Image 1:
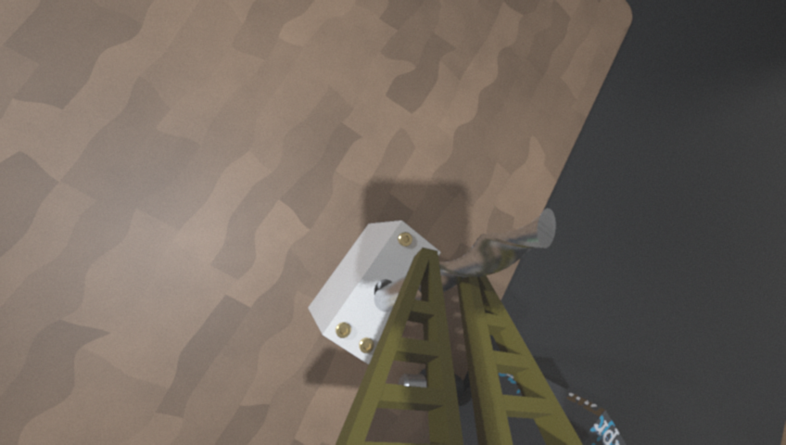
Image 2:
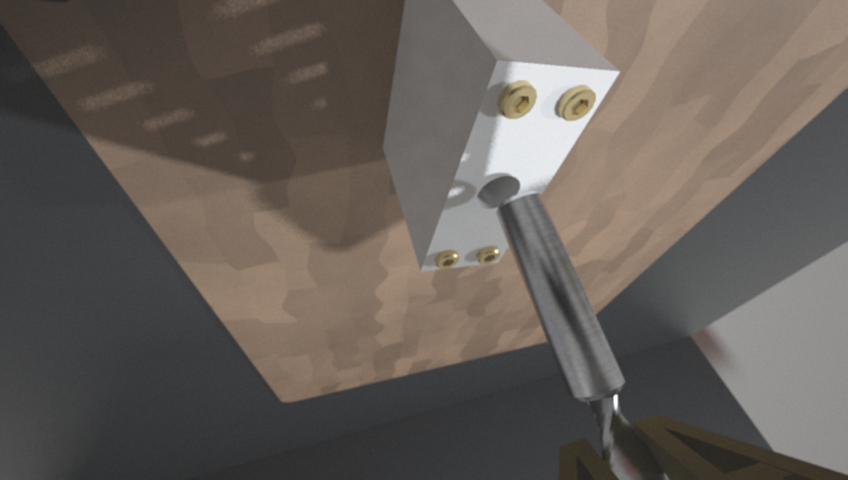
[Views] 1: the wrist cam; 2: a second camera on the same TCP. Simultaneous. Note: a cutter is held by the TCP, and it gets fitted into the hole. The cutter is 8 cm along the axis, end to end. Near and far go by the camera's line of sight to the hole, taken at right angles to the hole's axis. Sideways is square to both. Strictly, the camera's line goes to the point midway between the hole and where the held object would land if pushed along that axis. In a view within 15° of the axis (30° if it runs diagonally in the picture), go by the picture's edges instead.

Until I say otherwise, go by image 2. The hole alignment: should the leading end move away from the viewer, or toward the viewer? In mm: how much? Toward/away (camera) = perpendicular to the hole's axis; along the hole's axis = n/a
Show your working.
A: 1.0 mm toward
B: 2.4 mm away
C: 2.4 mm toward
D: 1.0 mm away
Image 2: leading end at [516, 200], hole at [498, 193]
Image 1: leading end at [384, 300], hole at [385, 291]
Let g be the gap along the axis, d the offset away from image 2's camera, and s the offset to the right in image 2
s ≈ 2.4 mm
In image 2 it looks 2.9 mm out along the axis: 0.8 g + 0.6 d - 0.01 s = 2.9
In image 1 it looks 3.3 mm across the axis (down is positive): -0.85 d + 0.52 s = 3.3
Solving: g = 5.5 mm, d = -2.4 mm
Answer: B
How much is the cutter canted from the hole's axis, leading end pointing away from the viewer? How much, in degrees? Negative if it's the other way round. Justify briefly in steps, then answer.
If it were straight, the cutter would be seen about 56° from end-on
It's seen about 75° from end-on
Its rear end leans 75 - 56 = 19° away from the viewer, so its leading end points toward the viewer
Answer: -19
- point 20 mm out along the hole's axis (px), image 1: [403, 300]
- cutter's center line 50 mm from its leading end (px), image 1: [455, 268]
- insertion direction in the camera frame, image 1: [-0.35, 0.03, 0.94]
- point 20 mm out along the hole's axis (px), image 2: [541, 273]
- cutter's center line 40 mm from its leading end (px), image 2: [608, 416]
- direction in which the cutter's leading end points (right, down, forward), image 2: [-0.31, -0.92, 0.25]
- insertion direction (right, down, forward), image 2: [-0.26, -0.78, 0.56]
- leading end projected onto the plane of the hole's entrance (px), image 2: [505, 180]
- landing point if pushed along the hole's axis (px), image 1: [379, 297]
